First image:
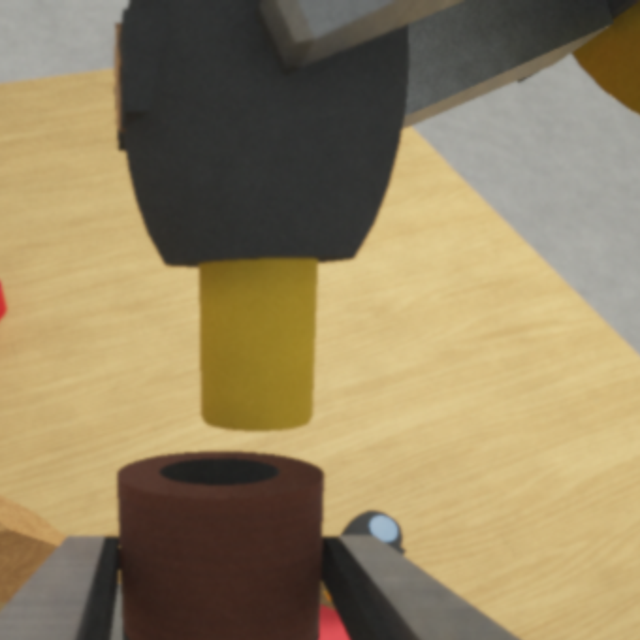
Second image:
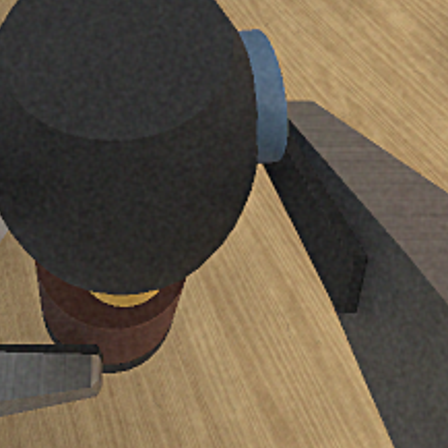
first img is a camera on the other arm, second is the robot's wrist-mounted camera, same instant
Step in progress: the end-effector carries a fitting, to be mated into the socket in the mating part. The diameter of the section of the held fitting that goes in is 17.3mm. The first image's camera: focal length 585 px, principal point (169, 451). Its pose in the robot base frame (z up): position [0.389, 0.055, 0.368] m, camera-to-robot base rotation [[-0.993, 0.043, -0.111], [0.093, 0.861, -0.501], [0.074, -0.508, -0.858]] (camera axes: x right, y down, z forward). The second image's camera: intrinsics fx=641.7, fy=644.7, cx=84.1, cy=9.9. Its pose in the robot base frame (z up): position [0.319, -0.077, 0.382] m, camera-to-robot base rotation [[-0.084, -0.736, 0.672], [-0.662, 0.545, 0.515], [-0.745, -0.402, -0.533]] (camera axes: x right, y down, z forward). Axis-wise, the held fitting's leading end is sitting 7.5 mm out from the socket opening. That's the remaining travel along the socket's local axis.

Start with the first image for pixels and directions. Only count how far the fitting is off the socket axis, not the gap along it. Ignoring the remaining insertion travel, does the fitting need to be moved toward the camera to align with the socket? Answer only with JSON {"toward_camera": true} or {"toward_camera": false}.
{"toward_camera": true}

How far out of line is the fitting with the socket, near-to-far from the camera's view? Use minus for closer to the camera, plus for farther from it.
+3 mm

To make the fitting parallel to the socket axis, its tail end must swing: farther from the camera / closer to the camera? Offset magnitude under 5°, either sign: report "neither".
neither

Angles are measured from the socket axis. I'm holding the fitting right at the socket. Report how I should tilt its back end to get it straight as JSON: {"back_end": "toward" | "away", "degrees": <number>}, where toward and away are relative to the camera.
{"back_end": "away", "degrees": 4}

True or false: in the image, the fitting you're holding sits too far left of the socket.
False
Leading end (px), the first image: (255, 420)
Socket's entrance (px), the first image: (218, 470)
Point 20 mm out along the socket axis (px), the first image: (218, 339)
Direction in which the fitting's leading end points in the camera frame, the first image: [0.03, 0.97, 0.25]
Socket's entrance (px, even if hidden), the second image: (111, 244)
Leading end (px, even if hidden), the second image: (123, 260)
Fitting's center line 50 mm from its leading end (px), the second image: (116, 109)
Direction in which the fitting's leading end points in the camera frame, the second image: [0.06, 0.68, 0.73]
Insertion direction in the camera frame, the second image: [0.00, 0.67, 0.74]
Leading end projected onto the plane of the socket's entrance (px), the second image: (121, 275)
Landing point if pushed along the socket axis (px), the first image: (255, 467)

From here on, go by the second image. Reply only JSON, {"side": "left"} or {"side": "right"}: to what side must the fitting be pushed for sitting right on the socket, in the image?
{"side": "left"}

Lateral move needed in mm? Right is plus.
-2 mm

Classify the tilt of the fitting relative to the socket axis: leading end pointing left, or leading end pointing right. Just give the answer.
Right
